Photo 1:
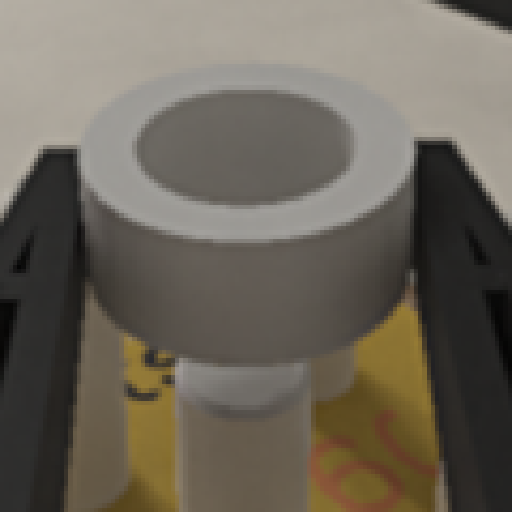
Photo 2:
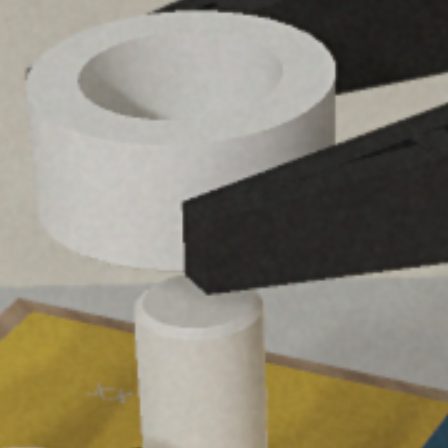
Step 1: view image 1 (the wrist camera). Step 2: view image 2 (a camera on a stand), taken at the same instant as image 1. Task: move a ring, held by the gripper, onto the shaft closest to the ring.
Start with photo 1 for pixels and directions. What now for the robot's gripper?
It's lined up and straight, so guide it straight on.
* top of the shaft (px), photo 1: (243, 367)
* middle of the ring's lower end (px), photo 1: (248, 265)
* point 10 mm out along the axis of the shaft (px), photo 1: (243, 280)
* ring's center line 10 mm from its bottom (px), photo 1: (245, 172)
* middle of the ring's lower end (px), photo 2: (184, 198)
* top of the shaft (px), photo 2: (198, 299)
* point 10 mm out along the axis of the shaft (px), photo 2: (193, 208)
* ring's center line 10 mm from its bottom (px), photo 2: (181, 102)
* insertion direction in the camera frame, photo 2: [0.08, 0.82, 0.57]
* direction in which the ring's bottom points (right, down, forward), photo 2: [0.08, 0.81, 0.58]
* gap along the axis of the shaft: 11.1 mm
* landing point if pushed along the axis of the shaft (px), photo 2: (190, 299)
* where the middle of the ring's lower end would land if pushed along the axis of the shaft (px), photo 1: (248, 362)
